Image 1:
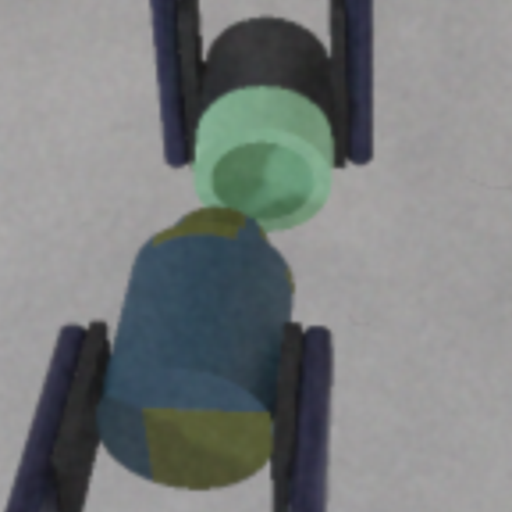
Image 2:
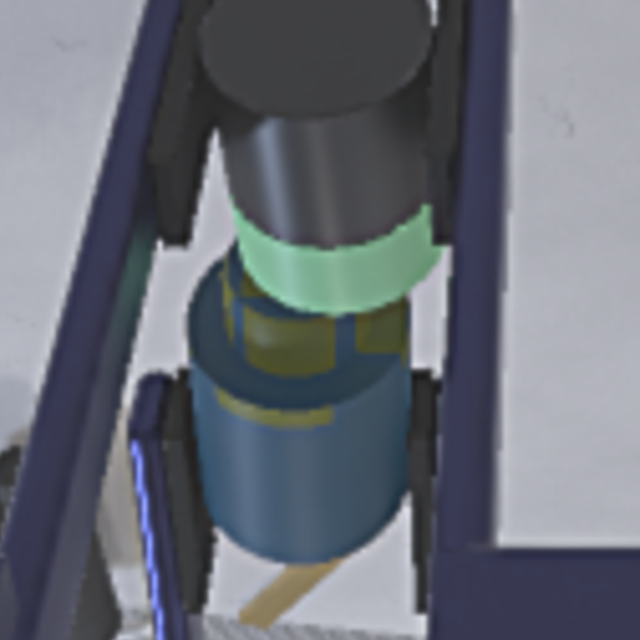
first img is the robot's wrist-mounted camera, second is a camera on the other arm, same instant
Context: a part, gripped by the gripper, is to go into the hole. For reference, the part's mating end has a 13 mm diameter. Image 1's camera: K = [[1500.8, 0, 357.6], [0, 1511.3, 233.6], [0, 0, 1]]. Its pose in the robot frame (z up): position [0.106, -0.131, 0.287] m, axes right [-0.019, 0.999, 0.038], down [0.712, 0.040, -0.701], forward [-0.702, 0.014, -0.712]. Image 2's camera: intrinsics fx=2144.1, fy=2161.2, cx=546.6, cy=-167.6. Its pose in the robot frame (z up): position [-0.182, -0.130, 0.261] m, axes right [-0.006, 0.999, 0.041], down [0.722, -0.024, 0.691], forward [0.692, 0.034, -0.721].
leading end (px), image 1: [220, 243]
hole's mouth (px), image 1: [262, 181]
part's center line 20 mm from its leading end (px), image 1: [199, 358]
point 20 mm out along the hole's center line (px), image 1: [257, 293]
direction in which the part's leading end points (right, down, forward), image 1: [0.05, -0.66, 0.75]
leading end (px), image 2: [296, 263]
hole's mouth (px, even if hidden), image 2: [345, 224]
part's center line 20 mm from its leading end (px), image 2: [303, 401]
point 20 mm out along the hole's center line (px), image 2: [364, 363]
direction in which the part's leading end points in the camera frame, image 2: [0.04, -0.77, -0.64]
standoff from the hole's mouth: 8.7 mm
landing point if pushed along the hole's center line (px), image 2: [285, 200]
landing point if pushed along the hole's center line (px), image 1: [223, 197]
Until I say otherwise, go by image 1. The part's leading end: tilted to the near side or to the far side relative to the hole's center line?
far side
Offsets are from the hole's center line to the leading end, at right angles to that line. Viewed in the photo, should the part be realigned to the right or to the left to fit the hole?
Right
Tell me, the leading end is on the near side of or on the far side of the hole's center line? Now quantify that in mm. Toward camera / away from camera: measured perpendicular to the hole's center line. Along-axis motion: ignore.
3.1 mm to the far side
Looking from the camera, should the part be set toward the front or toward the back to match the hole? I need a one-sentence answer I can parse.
It should be set toward the front.
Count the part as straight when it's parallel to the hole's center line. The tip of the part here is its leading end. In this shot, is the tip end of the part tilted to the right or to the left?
It's tilted to the right.
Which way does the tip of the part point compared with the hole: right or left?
Right
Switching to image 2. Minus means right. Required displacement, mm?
-4.6 mm
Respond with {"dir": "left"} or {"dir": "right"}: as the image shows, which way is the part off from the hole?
{"dir": "left"}
